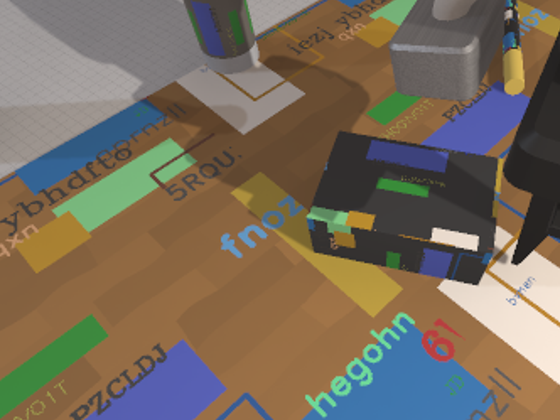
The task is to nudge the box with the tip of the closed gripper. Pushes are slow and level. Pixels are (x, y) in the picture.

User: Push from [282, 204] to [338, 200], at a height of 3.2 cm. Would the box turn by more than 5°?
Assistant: No.
